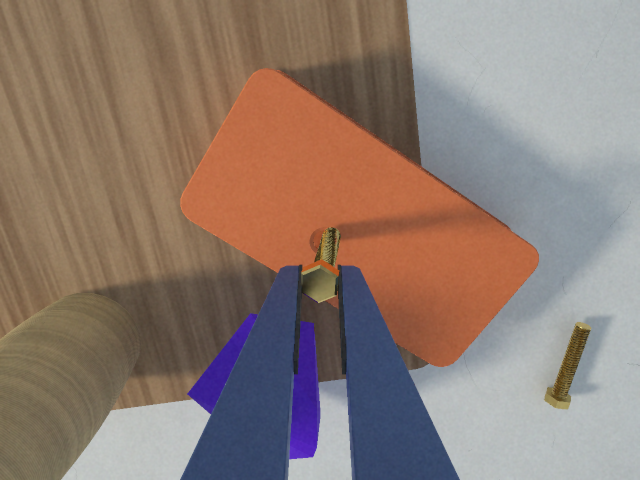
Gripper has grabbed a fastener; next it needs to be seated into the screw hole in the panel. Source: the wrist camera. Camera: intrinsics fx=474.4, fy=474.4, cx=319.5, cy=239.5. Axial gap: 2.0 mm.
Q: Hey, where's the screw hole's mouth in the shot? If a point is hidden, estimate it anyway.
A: (324, 241)
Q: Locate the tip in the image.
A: (331, 235)
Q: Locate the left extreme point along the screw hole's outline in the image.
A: (313, 242)
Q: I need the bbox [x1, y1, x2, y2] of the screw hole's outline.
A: [313, 230, 336, 252]
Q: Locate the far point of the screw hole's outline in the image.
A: (325, 252)
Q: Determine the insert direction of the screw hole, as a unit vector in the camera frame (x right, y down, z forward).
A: [0.00, -0.32, 0.95]
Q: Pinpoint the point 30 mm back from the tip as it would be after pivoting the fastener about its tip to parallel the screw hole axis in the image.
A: (334, 271)
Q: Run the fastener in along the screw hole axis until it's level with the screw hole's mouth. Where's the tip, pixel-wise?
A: (331, 233)
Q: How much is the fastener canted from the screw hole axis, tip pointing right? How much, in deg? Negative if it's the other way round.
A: 6.5
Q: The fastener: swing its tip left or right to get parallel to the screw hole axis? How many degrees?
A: Left, 6.5°
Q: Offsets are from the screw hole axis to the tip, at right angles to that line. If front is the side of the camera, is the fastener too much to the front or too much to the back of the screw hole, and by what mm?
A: Too much to the front, 3 mm.
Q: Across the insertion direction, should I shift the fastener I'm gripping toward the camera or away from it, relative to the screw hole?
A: I should shift it away from the camera.
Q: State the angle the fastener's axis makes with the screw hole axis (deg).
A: 6.6°
